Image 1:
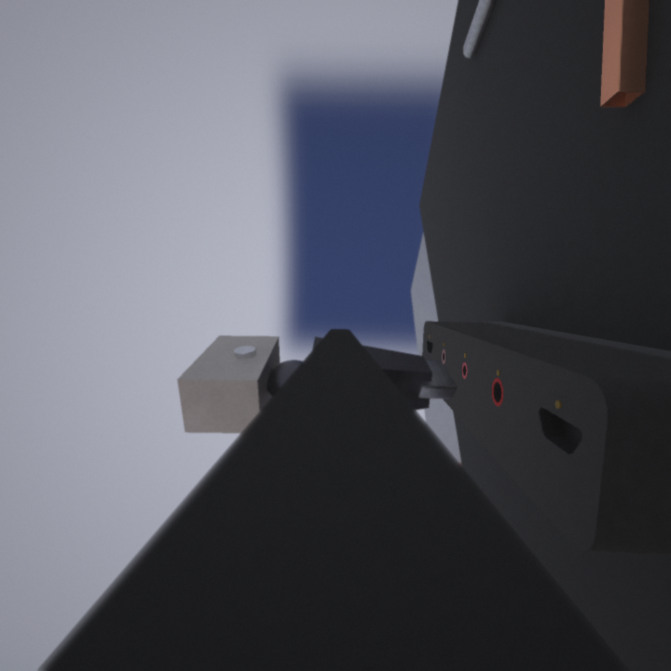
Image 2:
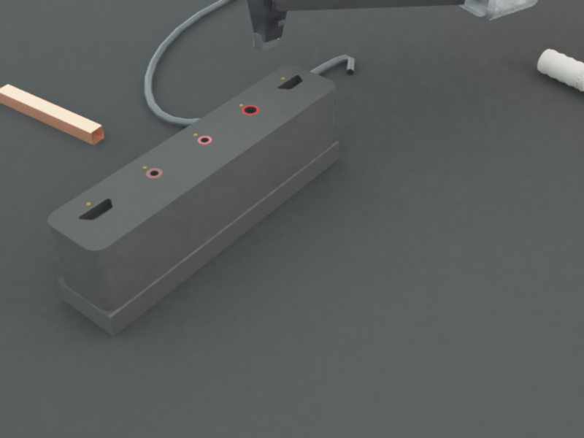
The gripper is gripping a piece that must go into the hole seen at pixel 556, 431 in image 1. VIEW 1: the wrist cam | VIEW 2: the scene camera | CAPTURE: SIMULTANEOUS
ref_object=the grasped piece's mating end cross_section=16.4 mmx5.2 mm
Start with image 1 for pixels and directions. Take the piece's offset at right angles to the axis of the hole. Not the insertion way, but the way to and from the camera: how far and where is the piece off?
6.2 mm too far from the camera

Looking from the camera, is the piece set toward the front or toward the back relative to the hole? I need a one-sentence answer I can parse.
It is set toward the back.

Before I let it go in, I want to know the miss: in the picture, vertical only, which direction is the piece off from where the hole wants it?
Up

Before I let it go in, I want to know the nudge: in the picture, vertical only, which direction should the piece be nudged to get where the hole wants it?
Down

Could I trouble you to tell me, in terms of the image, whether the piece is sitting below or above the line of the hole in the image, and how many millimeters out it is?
Above, 11.6 mm
